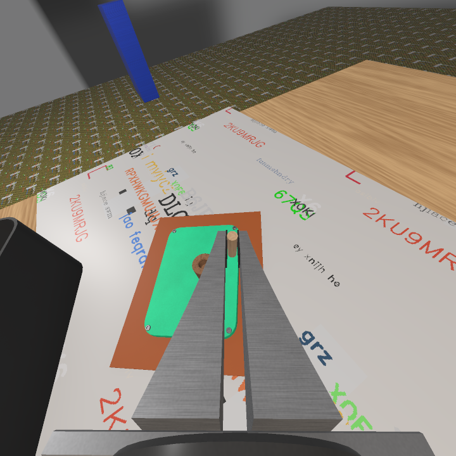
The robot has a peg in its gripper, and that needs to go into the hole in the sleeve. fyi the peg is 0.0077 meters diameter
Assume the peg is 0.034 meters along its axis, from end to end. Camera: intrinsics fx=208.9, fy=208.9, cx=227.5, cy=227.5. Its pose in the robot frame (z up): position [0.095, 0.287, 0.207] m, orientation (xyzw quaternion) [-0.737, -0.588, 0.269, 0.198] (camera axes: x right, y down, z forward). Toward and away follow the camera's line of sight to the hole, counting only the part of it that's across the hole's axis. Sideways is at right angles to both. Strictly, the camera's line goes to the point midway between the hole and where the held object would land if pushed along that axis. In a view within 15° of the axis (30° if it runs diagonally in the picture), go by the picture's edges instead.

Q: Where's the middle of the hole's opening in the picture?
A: (203, 263)
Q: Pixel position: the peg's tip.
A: (232, 253)
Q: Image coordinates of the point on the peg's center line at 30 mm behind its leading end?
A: (232, 238)
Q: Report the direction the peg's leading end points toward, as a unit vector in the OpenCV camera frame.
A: [0.01, 0.48, 0.88]
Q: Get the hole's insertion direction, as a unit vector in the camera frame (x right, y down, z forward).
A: [0.16, 0.61, 0.78]
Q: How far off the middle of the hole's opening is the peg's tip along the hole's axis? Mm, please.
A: 3.1 mm
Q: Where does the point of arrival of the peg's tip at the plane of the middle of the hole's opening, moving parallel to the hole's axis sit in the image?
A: (232, 255)
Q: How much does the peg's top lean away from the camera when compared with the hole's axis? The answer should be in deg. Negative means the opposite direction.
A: -12
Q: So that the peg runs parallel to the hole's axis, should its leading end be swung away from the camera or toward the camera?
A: Toward
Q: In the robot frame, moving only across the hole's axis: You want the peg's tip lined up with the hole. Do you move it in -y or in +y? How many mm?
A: -y, 26.5 mm
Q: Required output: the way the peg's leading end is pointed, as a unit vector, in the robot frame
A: [-0.19, -0.12, -0.97]
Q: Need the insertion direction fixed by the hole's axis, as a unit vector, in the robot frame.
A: [0.00, 0.00, -1.00]
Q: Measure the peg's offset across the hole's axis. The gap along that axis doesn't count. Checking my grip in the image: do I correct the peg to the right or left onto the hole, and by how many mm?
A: Left, 26.2 mm
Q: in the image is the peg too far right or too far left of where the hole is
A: too far right
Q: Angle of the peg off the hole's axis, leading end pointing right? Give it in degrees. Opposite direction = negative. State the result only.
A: -5
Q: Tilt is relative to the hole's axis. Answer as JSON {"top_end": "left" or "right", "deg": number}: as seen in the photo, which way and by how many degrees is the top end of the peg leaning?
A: {"top_end": "right", "deg": 5}
